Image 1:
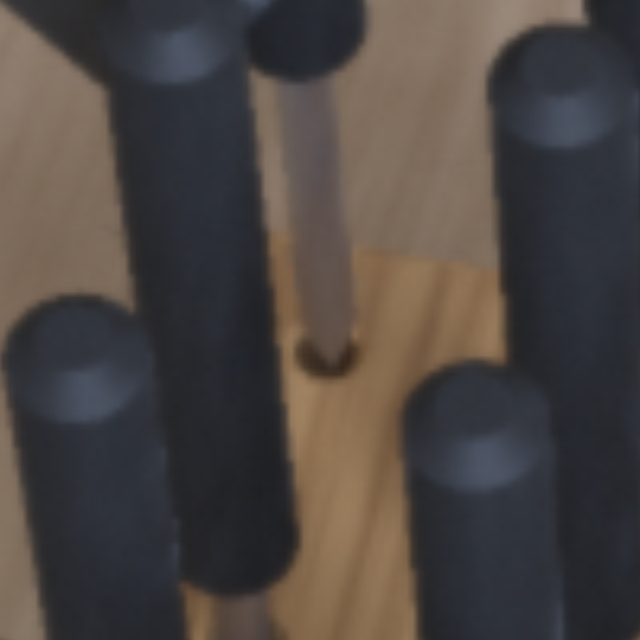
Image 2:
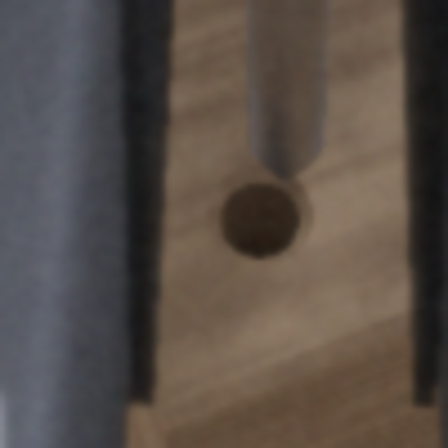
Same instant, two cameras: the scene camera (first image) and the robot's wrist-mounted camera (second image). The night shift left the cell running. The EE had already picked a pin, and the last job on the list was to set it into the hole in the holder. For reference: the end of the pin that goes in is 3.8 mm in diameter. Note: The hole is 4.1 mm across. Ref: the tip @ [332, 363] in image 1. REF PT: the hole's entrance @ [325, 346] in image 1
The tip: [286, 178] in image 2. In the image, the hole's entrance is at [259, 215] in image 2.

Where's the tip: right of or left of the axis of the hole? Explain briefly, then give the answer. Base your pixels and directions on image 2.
Tip at [286, 178], hole at [259, 215]
Gap along the axis ≈ 1.2 mm
Pushed straight in, it lands at [286, 186]
Its miss has a component of 26.6 px right
Scale that way ≈ 19.74 px/mm
Offset = 26.6 / 19.74 = 1.3 mm
So: right
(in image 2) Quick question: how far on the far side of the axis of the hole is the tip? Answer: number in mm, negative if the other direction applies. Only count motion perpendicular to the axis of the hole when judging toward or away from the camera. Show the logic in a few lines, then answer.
Image 2: tip at [286, 178], hole at [259, 215]
Image 1: tip at [332, 363], hole at [325, 346]
Let g be the gap along the axis, d the offset away from image 2's camera, and s the offset to the right in image 2
s ≈ 1.3 mm
In image 2 it looks 1.9 mm out along the axis: 0.34 g + 0.94 d - 0.01 s = 1.9
In image 1 it looks -1.1 mm out along the axis: 0.52 g - 0.54 d - 0.66 s = -1.1
Solving: g = 1.2 mm, d = 1.6 mm
So: +1.6
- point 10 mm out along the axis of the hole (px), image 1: [317, 264]
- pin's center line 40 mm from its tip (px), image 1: [298, 21]
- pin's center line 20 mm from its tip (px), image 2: [287, 19]
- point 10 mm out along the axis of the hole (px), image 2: [258, 143]
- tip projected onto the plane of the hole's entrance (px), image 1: [333, 372]
